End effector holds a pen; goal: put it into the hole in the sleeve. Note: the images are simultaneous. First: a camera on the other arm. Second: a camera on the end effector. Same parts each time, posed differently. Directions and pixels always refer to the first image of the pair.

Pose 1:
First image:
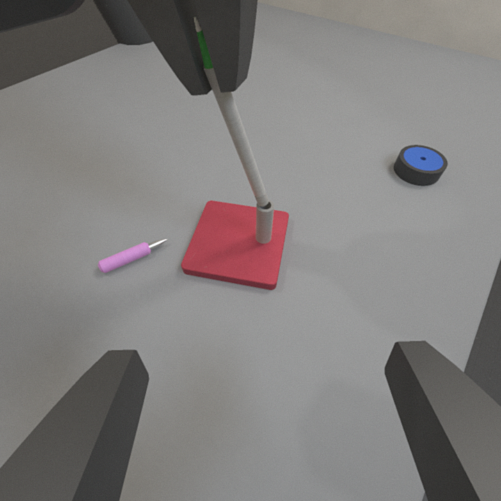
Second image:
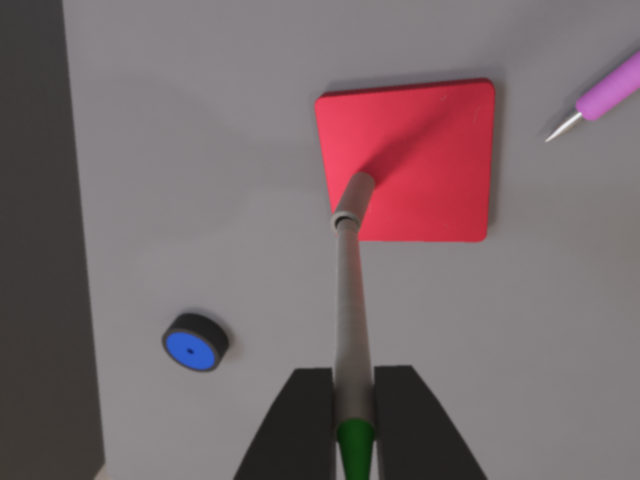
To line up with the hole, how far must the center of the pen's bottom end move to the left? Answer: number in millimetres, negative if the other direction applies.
-1.5
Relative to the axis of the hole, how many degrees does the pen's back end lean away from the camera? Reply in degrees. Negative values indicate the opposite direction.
-6
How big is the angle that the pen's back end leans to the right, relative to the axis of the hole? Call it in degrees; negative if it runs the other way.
-15
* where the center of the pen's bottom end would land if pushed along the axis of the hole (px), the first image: (263, 204)
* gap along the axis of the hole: 2.4 mm

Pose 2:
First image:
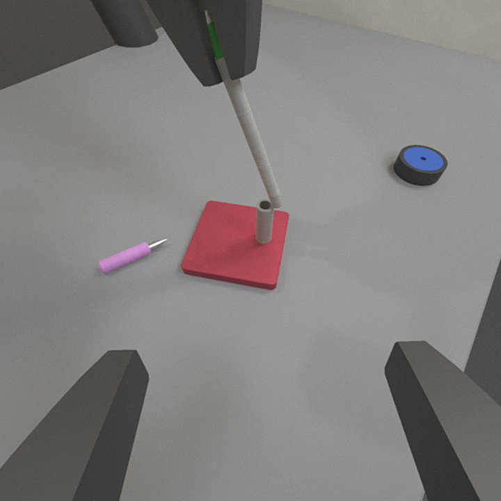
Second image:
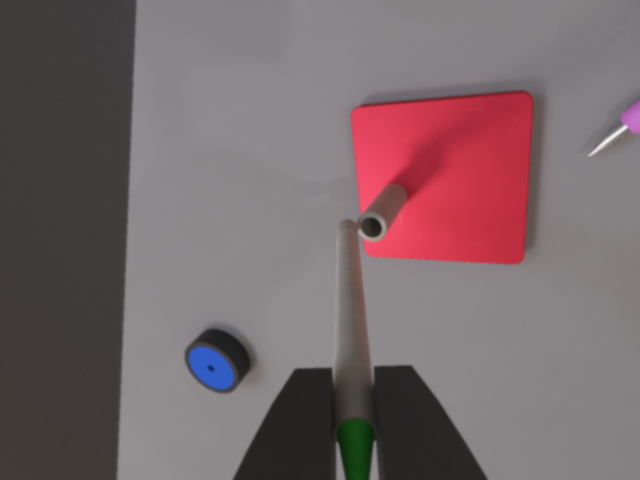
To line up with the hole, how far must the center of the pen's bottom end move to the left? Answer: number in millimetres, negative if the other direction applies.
9.3
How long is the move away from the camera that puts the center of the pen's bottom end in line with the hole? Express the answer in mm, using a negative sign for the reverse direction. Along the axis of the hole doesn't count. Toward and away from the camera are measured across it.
1.8
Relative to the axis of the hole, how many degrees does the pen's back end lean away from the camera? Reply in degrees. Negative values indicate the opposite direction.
3
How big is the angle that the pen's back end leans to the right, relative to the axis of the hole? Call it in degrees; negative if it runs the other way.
-20
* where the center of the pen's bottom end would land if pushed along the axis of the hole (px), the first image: (277, 207)
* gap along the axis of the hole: 2.7 mm

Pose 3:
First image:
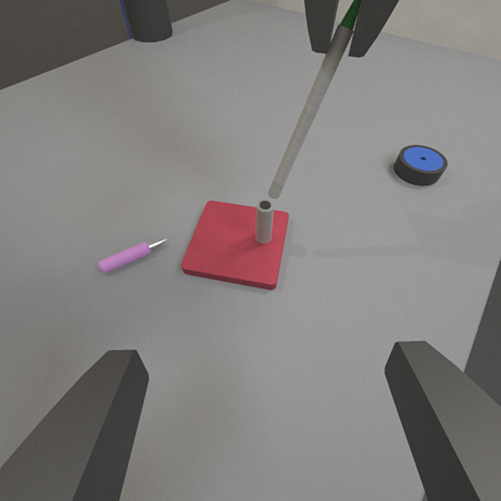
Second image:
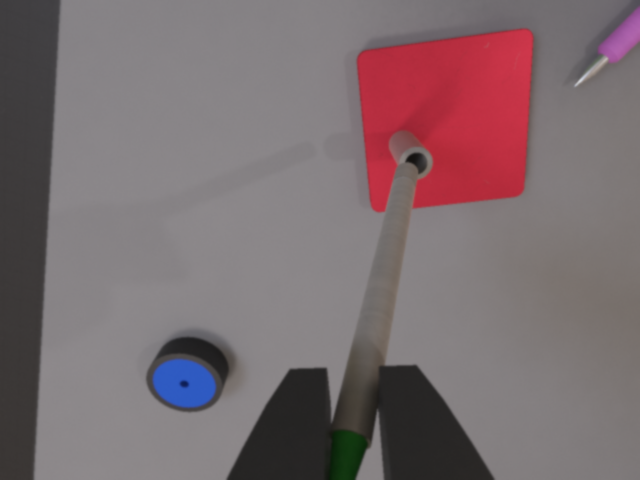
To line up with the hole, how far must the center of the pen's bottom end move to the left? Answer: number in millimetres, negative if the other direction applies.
5.0
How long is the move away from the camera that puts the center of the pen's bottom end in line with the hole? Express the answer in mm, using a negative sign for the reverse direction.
1.2
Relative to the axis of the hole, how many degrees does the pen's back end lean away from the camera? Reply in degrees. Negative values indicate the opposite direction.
13
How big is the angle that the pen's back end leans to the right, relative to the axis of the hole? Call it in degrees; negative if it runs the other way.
17
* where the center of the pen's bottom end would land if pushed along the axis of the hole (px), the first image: (272, 206)
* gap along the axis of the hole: 10.6 mm

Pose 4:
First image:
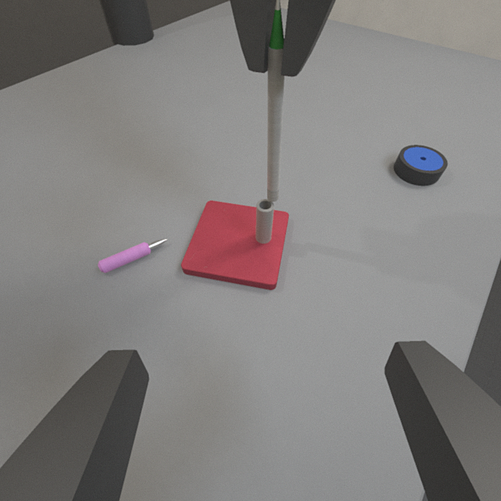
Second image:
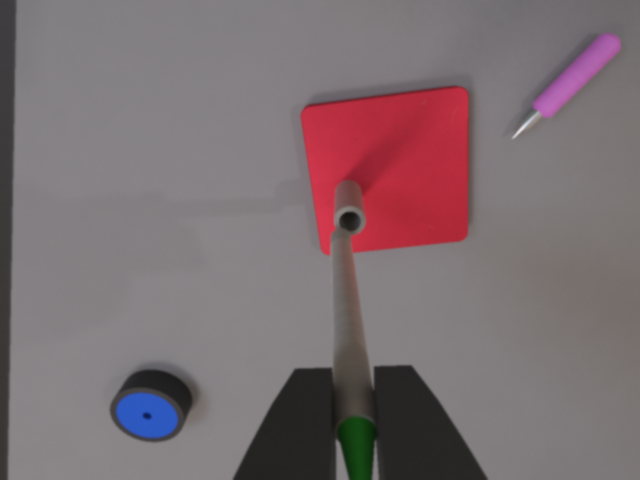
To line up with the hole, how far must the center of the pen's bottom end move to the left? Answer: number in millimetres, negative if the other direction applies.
5.2
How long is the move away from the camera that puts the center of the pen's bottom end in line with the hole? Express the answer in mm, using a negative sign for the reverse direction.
-4.9
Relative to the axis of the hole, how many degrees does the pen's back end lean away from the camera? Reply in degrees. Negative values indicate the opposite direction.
-2
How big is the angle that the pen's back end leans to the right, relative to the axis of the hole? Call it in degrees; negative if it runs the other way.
-2
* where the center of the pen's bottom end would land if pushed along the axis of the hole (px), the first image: (272, 200)
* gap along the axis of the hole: 2.2 mm

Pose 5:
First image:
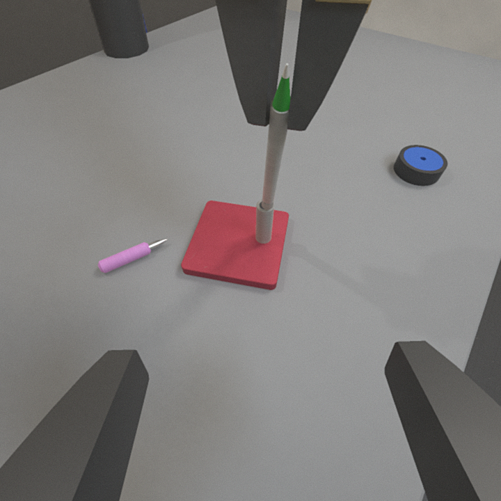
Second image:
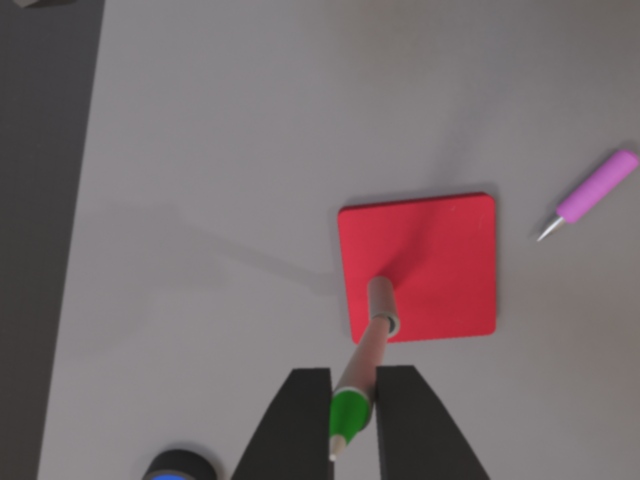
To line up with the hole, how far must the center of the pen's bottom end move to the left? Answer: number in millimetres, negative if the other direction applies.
1.5
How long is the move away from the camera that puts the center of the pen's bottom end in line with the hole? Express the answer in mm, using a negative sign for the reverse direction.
3.5
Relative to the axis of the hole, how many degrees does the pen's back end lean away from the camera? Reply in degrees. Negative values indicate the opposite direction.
-22
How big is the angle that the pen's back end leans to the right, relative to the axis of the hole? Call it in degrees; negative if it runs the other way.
2
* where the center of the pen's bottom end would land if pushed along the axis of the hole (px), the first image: (267, 208)
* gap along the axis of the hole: 3.7 mm

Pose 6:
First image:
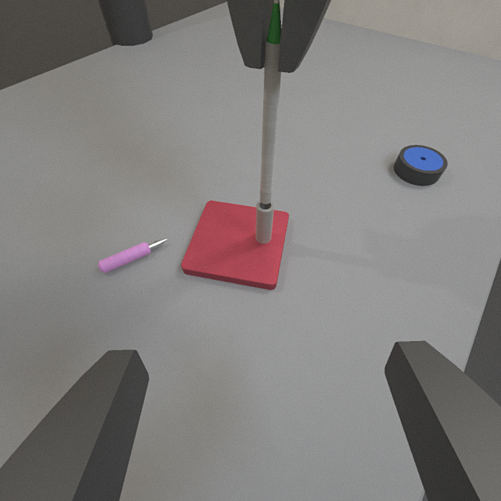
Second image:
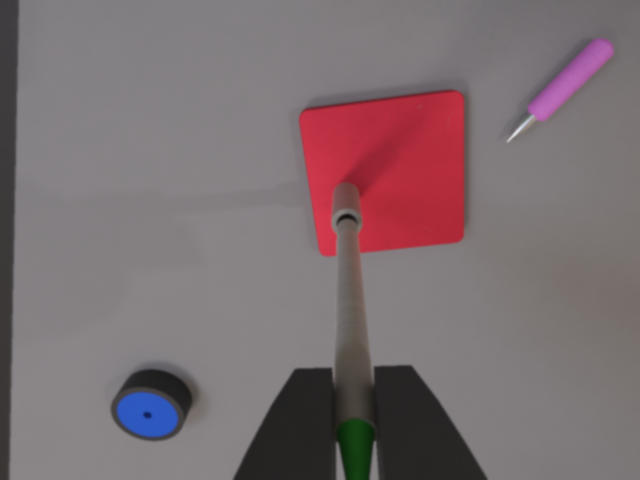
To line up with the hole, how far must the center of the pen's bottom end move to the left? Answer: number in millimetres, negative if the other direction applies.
0.0
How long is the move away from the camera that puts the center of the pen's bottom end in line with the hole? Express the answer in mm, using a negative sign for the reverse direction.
0.0
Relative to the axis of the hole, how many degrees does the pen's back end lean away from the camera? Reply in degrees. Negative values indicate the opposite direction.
0
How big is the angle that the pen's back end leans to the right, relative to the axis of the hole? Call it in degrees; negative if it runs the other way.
0
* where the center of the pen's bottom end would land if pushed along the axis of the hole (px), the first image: (265, 205)
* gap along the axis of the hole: 4.3 mm
